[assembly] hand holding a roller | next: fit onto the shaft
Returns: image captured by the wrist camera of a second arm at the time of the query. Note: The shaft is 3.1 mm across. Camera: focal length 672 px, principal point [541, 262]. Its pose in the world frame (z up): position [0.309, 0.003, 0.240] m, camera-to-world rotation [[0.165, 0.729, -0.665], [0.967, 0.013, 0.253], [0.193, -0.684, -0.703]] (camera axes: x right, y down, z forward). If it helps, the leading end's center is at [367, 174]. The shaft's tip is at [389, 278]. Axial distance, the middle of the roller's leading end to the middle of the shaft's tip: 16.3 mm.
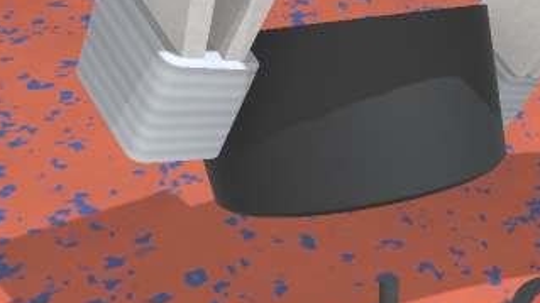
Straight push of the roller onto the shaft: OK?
No. Tilt the roller's rear end 12° to the right, pivoting on its leading end. Shift the roller 4 mm to the right and 1 mm nearer to the camera. Then push it straight on.
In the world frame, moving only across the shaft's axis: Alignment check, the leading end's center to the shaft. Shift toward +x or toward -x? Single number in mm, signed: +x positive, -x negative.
1
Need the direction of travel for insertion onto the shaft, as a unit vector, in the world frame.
[0.45, 0.00, -0.89]
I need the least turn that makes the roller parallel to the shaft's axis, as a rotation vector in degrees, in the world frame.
[-11, 1, -5]
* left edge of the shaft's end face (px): [379, 278]
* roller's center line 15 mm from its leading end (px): [346, 71]
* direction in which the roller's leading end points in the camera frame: [0.11, 0.93, 0.36]
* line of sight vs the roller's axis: 78°
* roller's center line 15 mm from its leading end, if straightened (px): [369, 71]
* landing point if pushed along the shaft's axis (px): [366, 276]
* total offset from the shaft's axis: 4 mm
